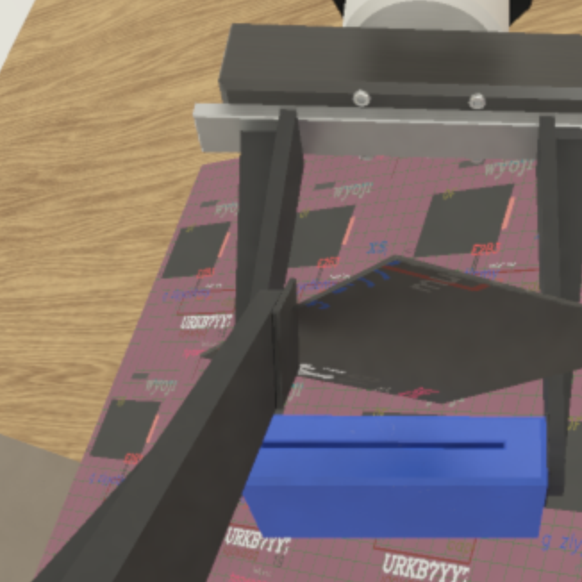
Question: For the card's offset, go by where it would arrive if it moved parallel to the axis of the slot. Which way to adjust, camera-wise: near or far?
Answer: Near.
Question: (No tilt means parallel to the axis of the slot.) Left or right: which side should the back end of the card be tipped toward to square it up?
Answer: Left
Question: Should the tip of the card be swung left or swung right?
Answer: It should be swung right.
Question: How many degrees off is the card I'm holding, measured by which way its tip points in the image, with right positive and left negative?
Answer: -25.2°
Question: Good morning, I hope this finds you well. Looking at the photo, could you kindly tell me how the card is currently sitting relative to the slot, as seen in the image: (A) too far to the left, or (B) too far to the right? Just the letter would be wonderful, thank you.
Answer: A
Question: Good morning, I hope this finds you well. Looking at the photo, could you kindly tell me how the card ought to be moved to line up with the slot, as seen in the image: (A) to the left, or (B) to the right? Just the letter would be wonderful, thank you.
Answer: B
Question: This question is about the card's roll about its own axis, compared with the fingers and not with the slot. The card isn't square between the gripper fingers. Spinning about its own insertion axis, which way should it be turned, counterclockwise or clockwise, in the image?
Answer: counterclockwise
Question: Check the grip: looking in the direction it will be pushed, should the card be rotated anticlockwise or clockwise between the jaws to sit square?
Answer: It should be rotated anticlockwise between the jaws.
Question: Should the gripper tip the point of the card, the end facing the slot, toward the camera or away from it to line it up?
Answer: Toward the camera
